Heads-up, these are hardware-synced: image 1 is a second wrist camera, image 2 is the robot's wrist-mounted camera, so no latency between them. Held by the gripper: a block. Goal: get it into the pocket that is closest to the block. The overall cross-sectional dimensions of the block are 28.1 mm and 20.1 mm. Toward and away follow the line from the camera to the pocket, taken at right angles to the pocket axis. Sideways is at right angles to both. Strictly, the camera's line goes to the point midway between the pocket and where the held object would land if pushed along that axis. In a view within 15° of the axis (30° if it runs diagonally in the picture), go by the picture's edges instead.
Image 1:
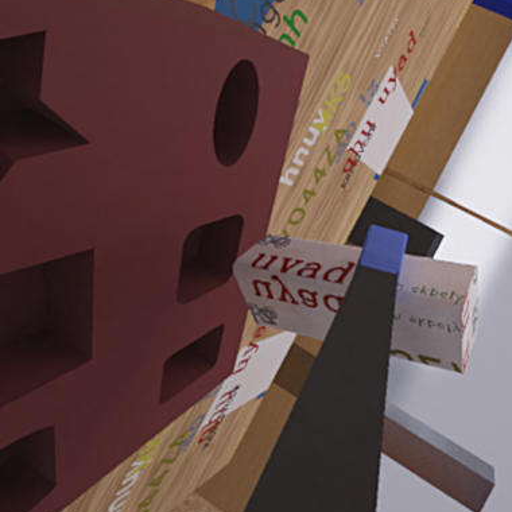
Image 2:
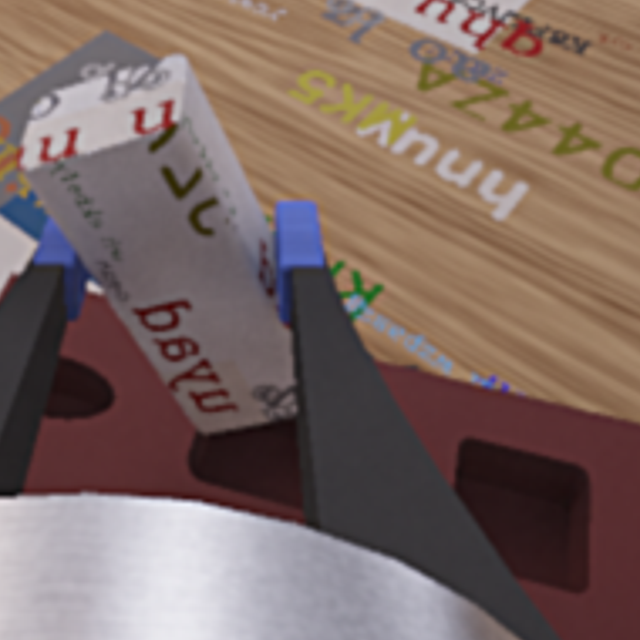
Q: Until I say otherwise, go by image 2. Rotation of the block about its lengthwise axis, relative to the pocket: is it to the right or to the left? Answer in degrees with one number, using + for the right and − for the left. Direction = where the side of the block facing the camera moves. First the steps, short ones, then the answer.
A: Across its tip, its midline runs from (197, 393) to (326, 366)
Matched to the pocket, that would run from (200, 378) to (325, 382)
So it's rolled about 15° to the right
So: 15
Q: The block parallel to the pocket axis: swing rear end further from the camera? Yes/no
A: No
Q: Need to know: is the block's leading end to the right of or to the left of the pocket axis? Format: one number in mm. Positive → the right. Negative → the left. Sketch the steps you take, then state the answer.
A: Tip at (260, 380), pocket at (269, 443)
Gap along the axis ≈ 21.4 mm
Pushed straight in, it lands at (259, 432)
Its miss has a component of 10.8 px to the left
Scale that way ≈ 4.58 px/mm
Offset = 10.8 / 4.58 = 2.4 mm
So: -2.4
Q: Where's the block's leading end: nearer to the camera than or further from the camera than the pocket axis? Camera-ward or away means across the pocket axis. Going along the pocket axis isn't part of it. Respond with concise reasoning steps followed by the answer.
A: Image 2: tip at (260, 380), pocket at (269, 443)
Image 1: tip at (265, 279), pocket at (211, 258)
Let g be the gap along the axis, d the offset away from image 2's camera, and s the offset to the right in image 2
s ≈ -2.3 mm
In image 2 it looks 12.1 mm out along the axis: 0.46 g + 0.89 d + 0.01 s = 12.1
In image 1 it looks 17.6 mm out along the axis: 0.84 g + 0.3 d + 0.46 s = 17.6
Solving: g = 21.3 mm, d = 2.6 mm
So: Further
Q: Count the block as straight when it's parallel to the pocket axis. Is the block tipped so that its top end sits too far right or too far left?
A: left
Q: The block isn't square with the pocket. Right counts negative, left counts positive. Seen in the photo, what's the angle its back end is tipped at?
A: 21°
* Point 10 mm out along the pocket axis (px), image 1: (233, 272)
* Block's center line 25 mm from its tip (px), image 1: (326, 291)
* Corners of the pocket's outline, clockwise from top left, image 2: (213, 377), (354, 412), (332, 519), (180, 476)
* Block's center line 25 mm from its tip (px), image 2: (215, 303)
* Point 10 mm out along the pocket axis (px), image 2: (270, 420)
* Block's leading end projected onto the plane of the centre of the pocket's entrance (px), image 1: (217, 250)
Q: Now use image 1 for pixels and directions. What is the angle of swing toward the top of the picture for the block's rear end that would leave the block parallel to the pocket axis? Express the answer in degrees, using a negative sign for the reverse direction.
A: -15
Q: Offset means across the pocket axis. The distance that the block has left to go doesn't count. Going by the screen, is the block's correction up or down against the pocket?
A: The correction is down on the screen.
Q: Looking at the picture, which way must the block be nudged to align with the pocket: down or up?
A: Down
